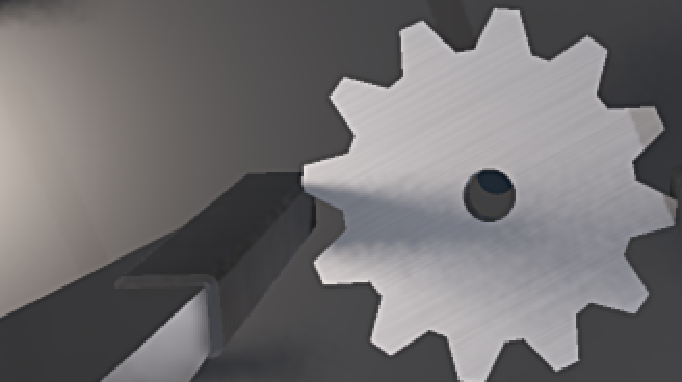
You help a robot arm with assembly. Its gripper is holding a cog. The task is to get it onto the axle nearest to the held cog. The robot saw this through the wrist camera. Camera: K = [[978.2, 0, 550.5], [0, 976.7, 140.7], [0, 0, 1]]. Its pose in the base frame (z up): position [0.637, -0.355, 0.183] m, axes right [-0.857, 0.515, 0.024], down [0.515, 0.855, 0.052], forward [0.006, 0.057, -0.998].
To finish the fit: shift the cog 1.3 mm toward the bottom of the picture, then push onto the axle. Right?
Not yet. That move goes the wrong way. Tilt the cog's back end 4° toward the bottom of the picture, pivoting on its leading end. Move the cog 1.3 mm toward the top of the picture. Then push it straight on.
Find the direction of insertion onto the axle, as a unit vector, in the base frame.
[0.00, 0.00, -1.00]
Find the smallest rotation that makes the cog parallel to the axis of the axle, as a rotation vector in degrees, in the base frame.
[-4, 1, 0]
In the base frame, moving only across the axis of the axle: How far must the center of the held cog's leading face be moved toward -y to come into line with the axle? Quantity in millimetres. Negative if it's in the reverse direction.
1.1
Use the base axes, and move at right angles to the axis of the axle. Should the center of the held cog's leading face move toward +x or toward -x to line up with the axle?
-x
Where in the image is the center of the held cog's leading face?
(493, 192)
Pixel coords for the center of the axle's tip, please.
(497, 174)
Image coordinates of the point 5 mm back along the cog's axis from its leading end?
(491, 193)
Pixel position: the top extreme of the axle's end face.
(496, 155)
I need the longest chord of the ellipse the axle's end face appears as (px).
40 px
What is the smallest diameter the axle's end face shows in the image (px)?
39 px
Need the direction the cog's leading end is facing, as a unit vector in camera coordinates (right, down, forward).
[0.00, 0.01, 1.00]
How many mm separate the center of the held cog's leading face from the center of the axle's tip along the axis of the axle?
Hard to tell when looking along the axis: roughly 3 to 17 mm. A look from the side would help.
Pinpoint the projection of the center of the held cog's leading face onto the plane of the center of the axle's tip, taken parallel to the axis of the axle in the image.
(496, 184)
